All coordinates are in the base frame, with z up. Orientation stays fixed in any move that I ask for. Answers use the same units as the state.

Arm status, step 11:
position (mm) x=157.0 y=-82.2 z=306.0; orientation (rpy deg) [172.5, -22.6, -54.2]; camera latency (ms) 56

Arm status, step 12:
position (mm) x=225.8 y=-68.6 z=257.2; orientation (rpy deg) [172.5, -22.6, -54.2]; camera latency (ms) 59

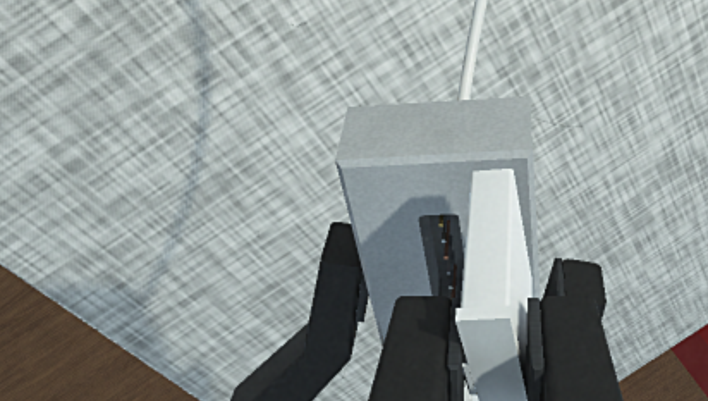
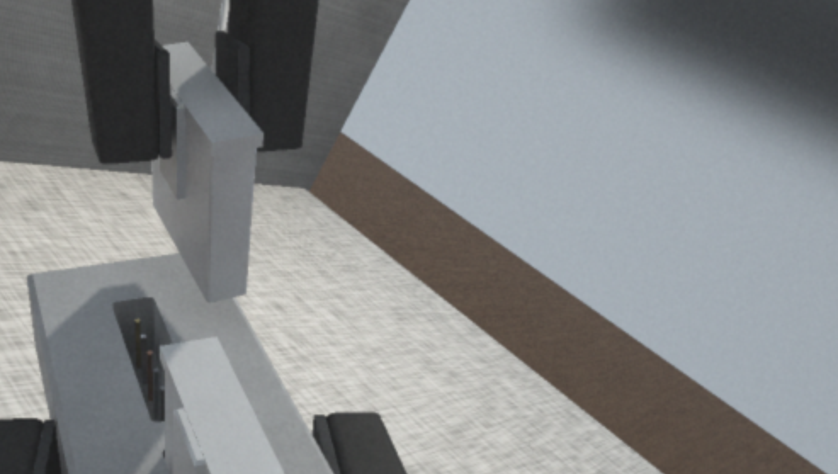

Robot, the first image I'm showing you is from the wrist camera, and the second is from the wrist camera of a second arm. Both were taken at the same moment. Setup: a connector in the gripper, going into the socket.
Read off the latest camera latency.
59 ms

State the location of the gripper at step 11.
x=157.0 y=-82.2 z=306.0

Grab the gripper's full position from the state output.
x=225.8 y=-68.6 z=257.2
